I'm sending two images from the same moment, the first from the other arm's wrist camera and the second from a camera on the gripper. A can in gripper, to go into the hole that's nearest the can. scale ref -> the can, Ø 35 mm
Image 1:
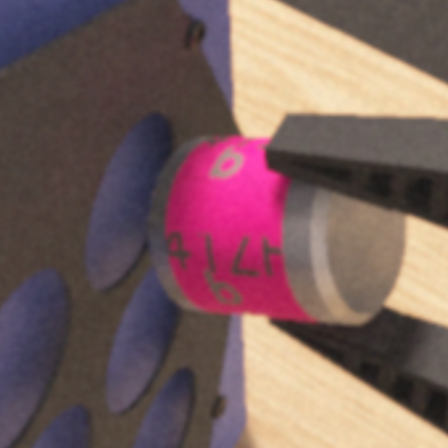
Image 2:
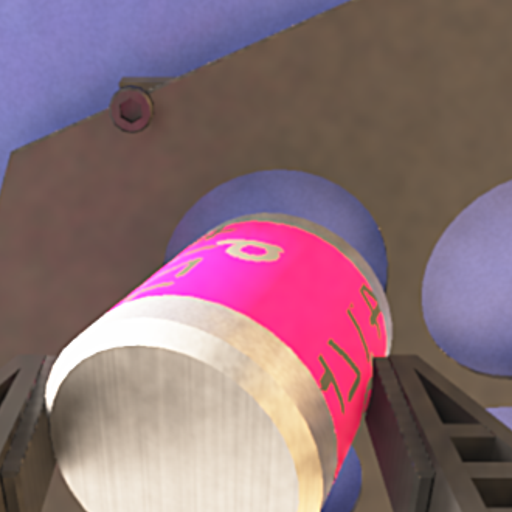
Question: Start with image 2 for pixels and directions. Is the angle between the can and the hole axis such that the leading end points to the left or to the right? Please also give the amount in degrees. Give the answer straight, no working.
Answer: right, 22.3°
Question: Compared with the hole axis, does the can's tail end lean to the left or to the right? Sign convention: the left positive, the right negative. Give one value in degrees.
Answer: 22.3
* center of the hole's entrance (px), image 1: (133, 201)
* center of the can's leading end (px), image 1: (194, 223)
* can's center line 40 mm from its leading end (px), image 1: (364, 231)
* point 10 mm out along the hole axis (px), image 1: (176, 216)
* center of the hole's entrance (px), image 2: (274, 282)
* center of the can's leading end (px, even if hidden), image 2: (281, 318)
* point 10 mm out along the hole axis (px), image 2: (279, 307)
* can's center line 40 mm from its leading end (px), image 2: (170, 462)
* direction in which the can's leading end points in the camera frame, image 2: [0.39, -0.47, 0.79]
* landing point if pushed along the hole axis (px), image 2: (275, 282)
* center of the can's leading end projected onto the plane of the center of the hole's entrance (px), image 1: (134, 201)
